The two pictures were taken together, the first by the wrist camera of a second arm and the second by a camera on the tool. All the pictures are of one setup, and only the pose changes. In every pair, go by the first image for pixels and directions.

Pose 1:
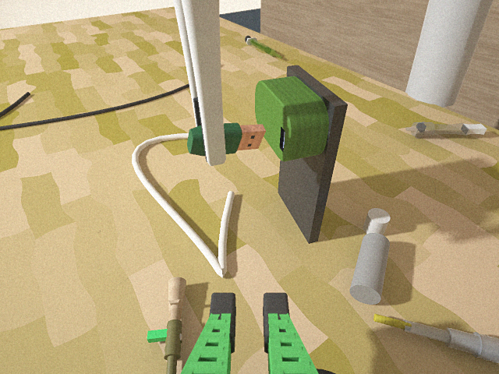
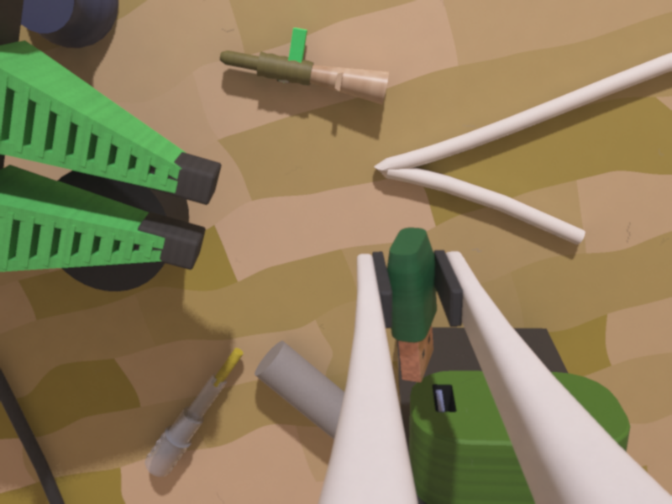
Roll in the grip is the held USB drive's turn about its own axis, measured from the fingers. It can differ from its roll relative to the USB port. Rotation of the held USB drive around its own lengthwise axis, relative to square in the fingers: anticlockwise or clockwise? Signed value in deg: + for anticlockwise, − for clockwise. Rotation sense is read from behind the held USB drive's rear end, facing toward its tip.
-21.4

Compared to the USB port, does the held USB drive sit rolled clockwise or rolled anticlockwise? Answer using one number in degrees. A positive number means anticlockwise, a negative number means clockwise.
-17.4

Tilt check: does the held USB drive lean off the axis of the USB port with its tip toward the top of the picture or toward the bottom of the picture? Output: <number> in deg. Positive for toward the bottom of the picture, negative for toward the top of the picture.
5.5

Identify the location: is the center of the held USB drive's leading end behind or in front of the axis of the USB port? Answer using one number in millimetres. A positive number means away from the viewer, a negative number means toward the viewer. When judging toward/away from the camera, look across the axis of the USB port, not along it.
-10.8

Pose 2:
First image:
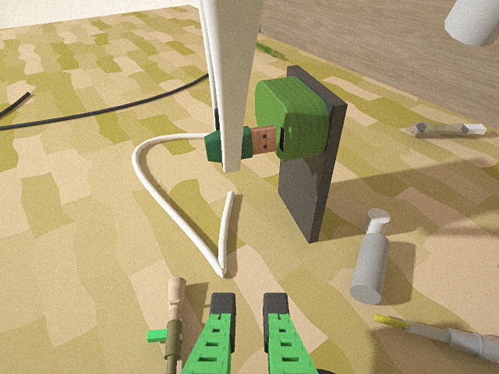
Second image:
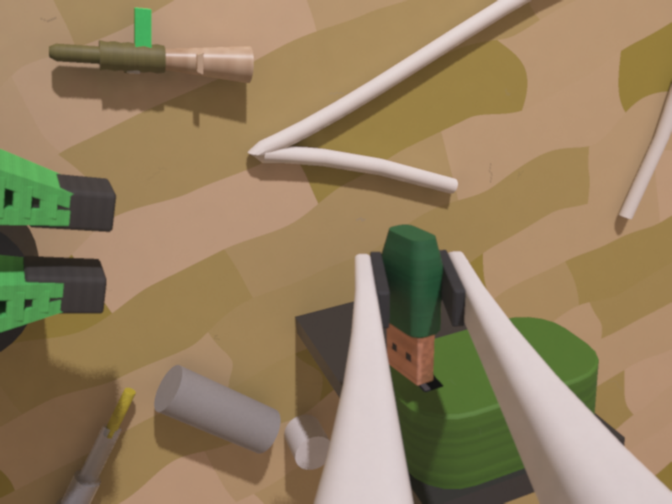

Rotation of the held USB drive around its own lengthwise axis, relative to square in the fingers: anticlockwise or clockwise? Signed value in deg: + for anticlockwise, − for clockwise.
29.6

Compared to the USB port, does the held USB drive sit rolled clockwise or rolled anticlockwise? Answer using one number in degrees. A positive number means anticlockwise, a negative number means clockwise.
10.2

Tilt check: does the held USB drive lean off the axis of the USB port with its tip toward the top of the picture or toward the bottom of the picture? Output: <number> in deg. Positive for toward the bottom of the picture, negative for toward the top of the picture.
1.4

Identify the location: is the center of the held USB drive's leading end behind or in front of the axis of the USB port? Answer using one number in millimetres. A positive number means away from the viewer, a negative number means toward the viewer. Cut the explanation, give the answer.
-8.0

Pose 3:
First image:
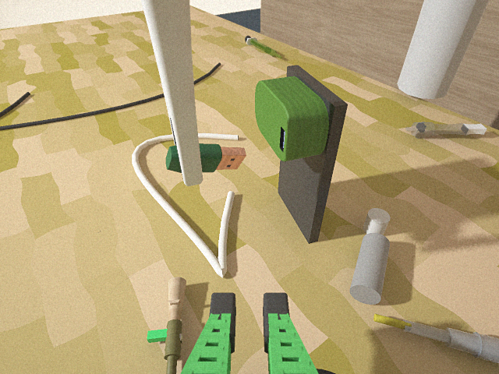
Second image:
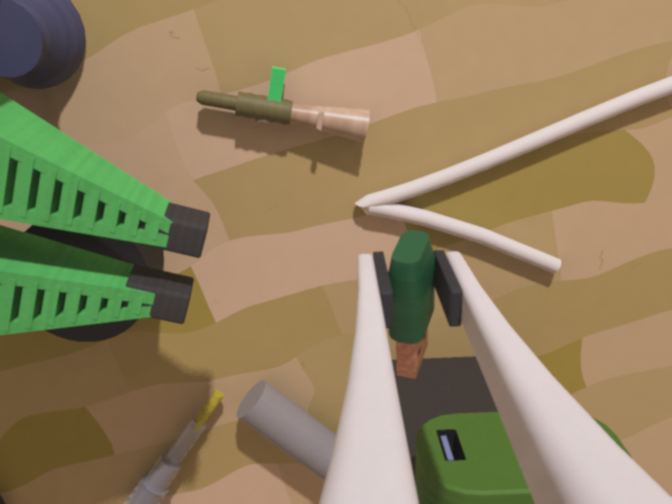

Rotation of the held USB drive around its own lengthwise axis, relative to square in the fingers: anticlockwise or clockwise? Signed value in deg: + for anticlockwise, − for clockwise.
-21.2

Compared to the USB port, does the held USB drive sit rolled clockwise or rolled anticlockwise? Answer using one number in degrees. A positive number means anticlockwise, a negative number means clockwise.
-23.3

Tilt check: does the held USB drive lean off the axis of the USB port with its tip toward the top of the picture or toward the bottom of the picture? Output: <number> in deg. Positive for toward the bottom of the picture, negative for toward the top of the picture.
10.6

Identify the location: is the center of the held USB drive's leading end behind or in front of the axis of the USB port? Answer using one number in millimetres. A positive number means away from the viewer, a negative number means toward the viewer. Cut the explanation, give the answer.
-8.6

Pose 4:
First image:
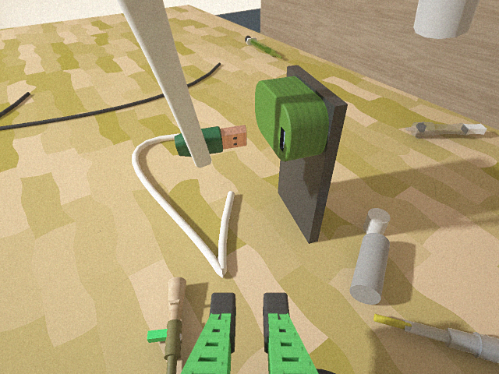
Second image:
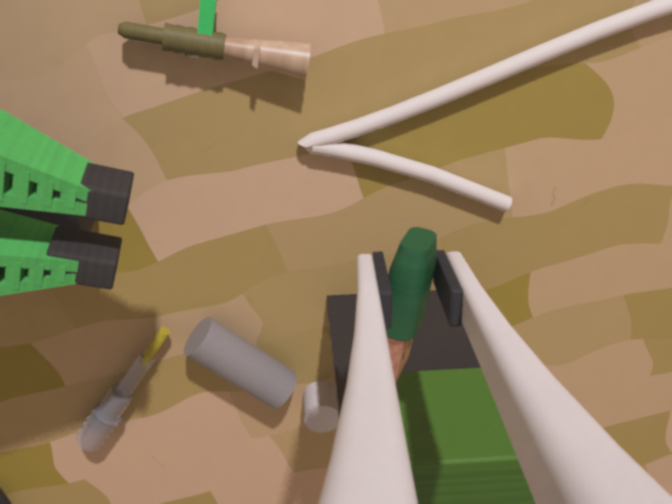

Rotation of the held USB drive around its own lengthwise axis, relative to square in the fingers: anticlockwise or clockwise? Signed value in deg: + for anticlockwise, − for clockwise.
-21.6

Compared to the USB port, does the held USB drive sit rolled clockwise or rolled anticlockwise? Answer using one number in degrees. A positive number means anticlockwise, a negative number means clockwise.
-25.1

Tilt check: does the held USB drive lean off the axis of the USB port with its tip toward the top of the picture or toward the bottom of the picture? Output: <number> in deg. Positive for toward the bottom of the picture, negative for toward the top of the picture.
1.4

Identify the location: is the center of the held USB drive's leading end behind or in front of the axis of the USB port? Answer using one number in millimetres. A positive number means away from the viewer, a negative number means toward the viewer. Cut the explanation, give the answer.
-2.7
